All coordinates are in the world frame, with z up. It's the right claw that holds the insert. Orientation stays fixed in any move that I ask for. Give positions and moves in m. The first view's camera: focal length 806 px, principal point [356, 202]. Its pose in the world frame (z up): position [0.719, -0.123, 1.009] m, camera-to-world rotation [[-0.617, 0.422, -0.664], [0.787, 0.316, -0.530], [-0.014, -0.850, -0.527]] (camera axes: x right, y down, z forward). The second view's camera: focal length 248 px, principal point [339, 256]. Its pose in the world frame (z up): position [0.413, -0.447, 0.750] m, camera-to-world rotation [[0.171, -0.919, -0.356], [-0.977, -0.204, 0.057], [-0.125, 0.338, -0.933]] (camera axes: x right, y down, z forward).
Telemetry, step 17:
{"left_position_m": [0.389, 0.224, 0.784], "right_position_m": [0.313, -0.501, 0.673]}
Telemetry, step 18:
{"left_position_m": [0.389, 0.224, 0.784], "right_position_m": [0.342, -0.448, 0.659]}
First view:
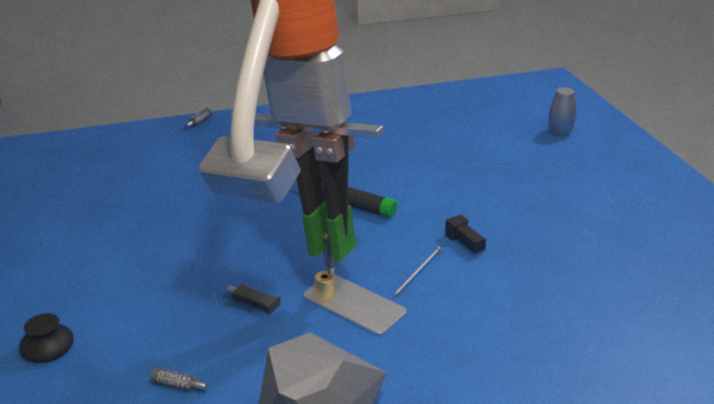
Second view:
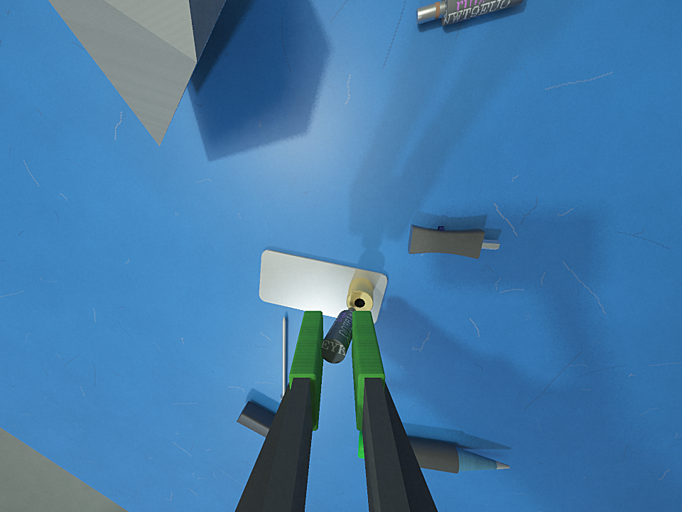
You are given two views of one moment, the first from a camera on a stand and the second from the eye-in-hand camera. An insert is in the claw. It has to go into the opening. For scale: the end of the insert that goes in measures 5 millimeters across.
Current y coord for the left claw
0.224

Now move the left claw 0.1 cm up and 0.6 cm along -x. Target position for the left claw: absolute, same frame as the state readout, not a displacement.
[0.383, 0.224, 0.785]
